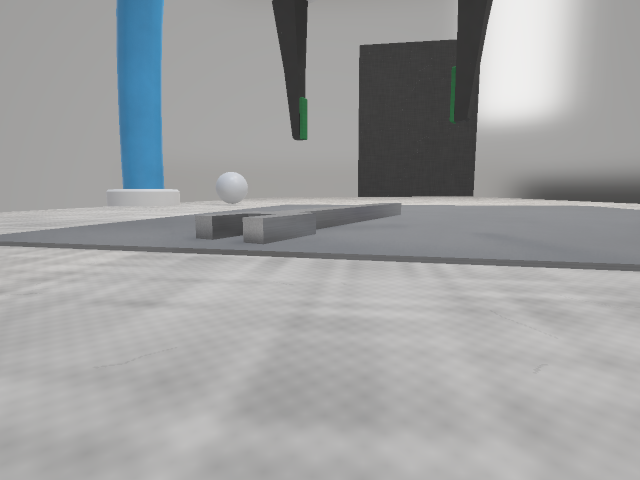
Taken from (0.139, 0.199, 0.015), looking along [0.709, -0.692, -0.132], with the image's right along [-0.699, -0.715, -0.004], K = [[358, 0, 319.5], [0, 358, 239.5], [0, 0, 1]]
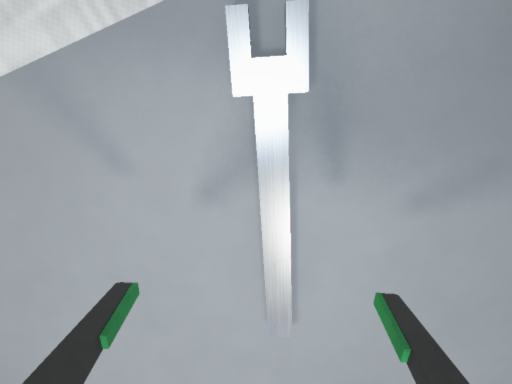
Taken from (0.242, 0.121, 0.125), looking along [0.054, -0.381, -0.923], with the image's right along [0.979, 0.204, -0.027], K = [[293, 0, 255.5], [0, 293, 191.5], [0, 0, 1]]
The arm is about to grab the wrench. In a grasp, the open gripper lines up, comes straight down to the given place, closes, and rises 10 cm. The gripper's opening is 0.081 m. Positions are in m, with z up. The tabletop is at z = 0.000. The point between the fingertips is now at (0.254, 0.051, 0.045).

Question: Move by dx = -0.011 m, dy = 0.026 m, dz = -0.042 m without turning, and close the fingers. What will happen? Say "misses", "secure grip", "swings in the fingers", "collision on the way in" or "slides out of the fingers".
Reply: secure grip

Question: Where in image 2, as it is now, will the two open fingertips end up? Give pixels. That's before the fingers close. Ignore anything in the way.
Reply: (155, 173) and (338, 179)

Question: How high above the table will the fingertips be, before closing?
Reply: 0.003 m

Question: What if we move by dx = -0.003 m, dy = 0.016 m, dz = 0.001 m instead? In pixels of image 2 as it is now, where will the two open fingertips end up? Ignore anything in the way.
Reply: (131, 250) and (384, 260)
